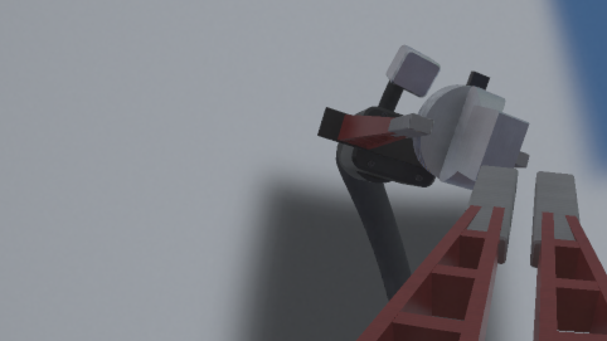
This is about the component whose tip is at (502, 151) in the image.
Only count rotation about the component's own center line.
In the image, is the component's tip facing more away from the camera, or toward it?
Toward
